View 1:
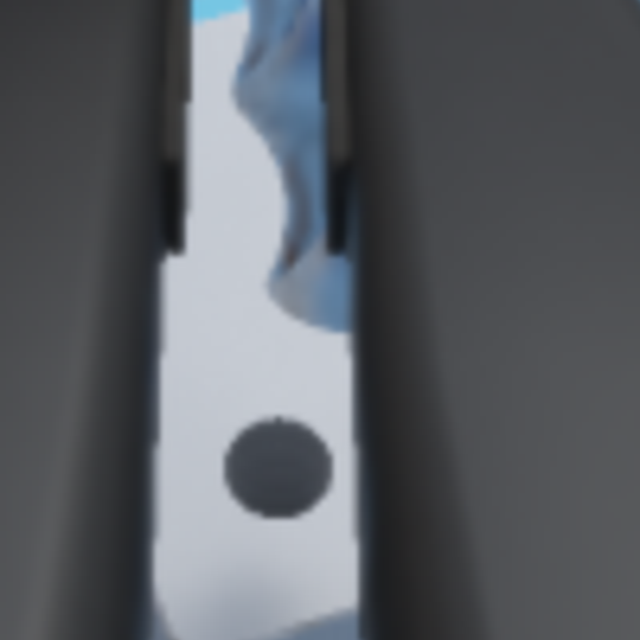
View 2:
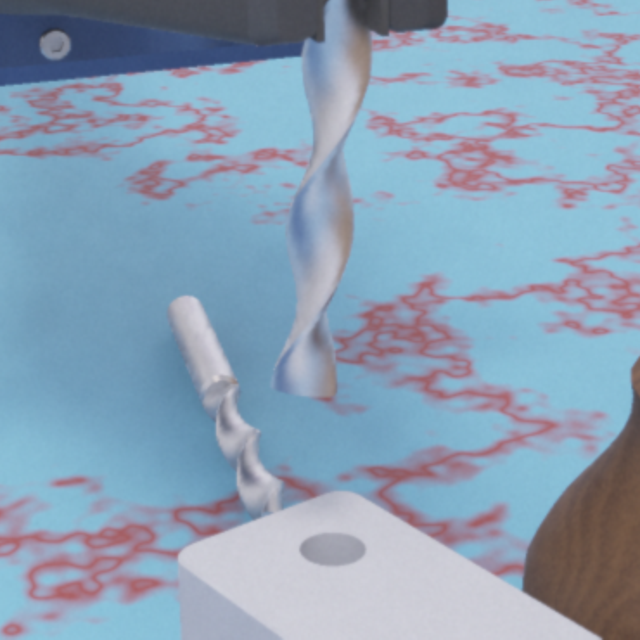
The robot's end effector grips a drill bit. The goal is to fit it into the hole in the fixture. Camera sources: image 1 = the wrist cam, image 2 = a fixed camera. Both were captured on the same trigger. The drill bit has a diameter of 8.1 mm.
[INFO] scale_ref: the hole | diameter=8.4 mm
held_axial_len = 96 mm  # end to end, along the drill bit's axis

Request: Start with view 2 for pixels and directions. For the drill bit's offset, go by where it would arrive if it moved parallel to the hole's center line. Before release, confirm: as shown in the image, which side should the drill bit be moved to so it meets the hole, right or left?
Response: Right
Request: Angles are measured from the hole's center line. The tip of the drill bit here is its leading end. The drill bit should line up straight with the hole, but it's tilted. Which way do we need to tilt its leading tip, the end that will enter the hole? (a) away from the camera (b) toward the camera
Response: a
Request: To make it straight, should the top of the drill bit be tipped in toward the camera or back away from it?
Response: It should be tipped 2.0 degrees in toward the camera.
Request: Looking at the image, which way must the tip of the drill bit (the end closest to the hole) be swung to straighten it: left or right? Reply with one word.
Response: right
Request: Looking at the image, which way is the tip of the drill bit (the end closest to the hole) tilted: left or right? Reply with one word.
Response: left
